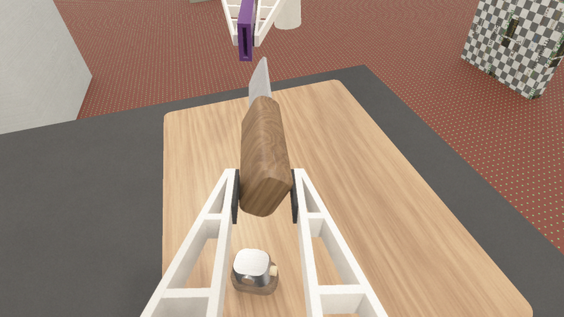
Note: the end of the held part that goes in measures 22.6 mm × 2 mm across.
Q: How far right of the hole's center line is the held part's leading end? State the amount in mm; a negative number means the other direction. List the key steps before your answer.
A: Tip at [257, 67], hole at [244, 43]
Gap along the axis ≈ 26.9 mm
Pushed straight in, it lands at [258, 47]
Its miss has a component of 14.5 px right
Scale that way ≈ 1.32 px/mm
Offset = 14.5 / 1.32 = 11.0 mm
Final answer: 11.0

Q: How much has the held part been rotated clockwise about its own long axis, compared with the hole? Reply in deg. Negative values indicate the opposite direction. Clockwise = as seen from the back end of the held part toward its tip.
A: 28

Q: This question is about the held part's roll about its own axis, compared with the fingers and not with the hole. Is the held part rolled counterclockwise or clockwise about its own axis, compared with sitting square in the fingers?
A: clockwise

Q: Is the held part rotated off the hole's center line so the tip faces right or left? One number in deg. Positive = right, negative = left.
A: -3

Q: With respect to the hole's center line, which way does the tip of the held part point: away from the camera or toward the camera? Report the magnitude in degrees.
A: 13 deg away

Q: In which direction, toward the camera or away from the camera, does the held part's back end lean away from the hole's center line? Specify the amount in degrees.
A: 13 deg toward

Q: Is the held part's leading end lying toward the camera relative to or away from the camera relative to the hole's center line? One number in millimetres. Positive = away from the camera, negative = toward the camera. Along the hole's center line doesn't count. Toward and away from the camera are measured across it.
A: 1.6
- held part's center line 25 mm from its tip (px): [257, 80]
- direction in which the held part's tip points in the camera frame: [-0.09, -0.59, 0.80]
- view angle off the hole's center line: 29 deg
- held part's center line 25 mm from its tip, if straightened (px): [255, 88]
